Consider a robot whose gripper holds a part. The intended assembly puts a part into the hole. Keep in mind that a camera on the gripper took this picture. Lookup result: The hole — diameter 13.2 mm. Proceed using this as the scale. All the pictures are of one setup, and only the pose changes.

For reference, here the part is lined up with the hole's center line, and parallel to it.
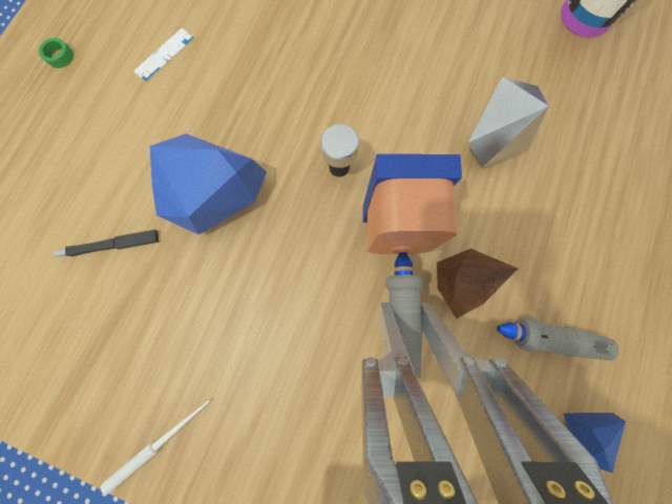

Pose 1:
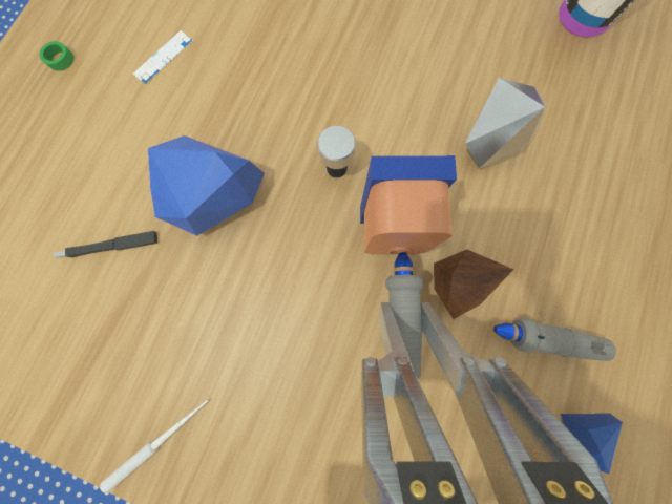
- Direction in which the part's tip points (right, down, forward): [0.00, -0.99, 0.17]

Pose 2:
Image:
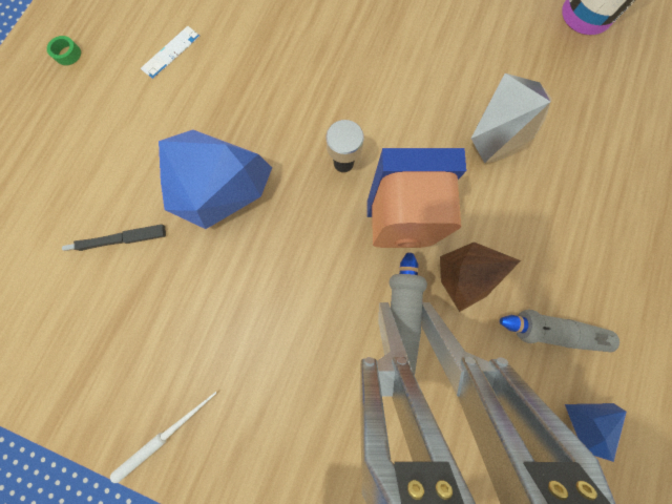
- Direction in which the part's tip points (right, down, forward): [0.12, -0.97, 0.21]

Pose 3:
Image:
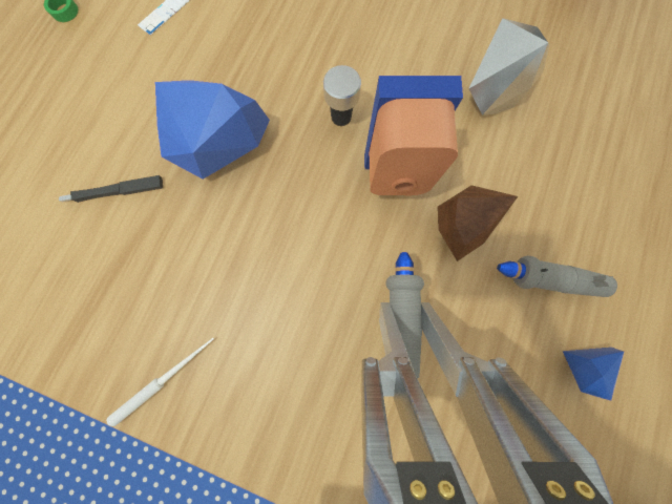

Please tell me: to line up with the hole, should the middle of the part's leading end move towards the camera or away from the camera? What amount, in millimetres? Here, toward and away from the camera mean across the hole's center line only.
Towards, 4.8 mm
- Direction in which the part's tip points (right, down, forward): [0.02, -0.98, 0.17]

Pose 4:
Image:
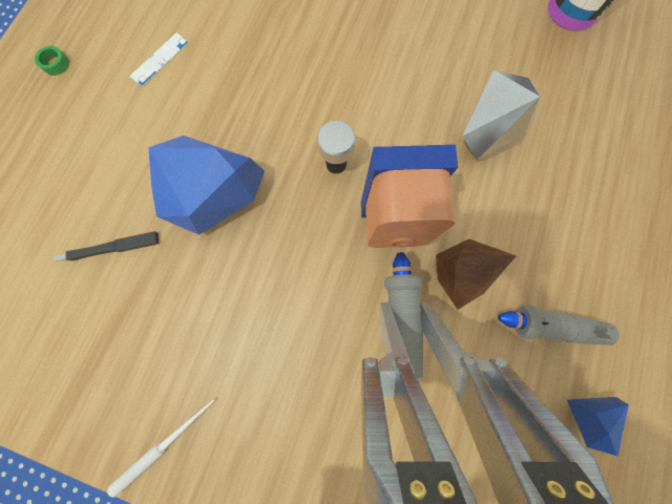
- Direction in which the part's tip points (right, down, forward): [-0.03, -0.98, 0.18]
